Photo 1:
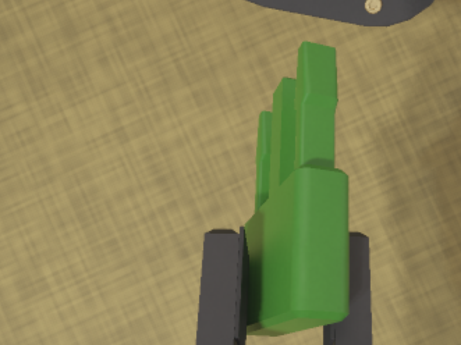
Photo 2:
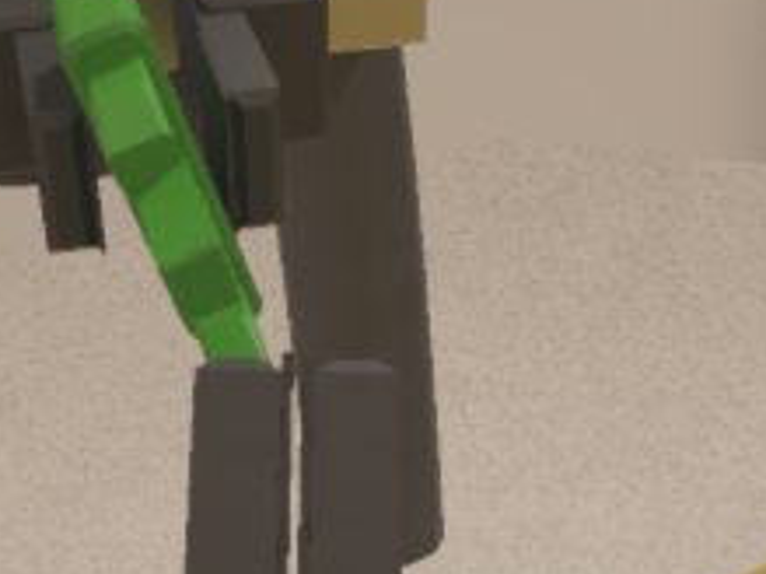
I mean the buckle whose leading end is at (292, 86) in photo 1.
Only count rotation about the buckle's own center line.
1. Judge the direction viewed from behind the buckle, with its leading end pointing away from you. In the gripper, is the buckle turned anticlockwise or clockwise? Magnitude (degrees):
clockwise, 17 deg

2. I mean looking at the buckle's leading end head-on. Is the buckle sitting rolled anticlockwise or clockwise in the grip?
anticlockwise

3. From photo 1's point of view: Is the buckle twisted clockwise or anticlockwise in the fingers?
clockwise

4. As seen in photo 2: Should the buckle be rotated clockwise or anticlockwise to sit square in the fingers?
clockwise
